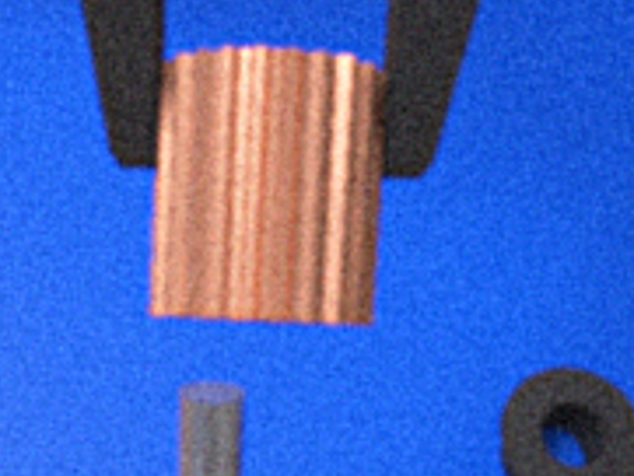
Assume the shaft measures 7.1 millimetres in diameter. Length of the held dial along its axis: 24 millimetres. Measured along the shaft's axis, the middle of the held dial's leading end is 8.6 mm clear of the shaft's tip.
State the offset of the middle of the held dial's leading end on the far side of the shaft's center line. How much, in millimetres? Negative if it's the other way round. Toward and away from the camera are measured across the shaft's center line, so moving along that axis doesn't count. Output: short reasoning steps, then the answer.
Leading end at [261, 320], shaft at [212, 392]
Gap along the axis ≈ 8.6 mm
Pushed straight on, it lands at [257, 402]
Its miss has a component of 9.2 px toward the camera
Scale that way ≈ 3.21 px/mm
Offset = 9.2 / 3.21 = 2.9 mm
=> -2.9
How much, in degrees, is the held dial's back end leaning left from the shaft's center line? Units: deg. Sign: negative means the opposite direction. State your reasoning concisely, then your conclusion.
Leading end at [261, 320]
20 mm back along its center line: [272, 114]
If it were straight, that would be at [270, 112]
The difference has a component of 2.7 px right
At about 10.5 px/mm, that's 2.7 / 10.5 = 0.3 mm
Its back end leans asin(0.3 / 20) = 1° that way, so its leading end points left
=> -1
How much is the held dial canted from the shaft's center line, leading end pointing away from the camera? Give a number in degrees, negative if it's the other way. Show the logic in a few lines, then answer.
If it were straight, the held dial would be seen about 74° from end-on
It's seen about 91° from end-on
Its back end leans 91 - 74 = 17° away from the camera, so its leading end points toward the camera
=> -17
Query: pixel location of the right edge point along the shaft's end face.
[245, 393]
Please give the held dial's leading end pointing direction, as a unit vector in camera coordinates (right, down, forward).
[-0.05, 0.99, 0.13]
